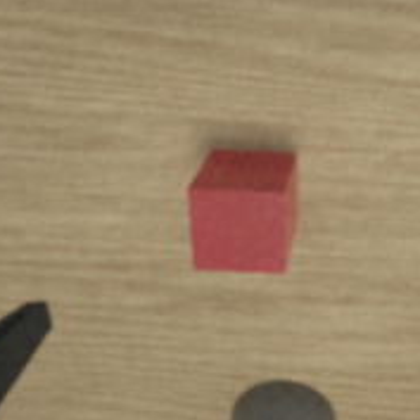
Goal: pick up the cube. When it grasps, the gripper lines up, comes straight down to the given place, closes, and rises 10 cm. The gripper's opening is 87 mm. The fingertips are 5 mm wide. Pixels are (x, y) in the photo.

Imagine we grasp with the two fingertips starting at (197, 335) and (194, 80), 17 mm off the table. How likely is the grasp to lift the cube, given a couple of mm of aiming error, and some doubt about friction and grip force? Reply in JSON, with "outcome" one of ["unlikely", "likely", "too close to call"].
{"outcome": "too close to call"}
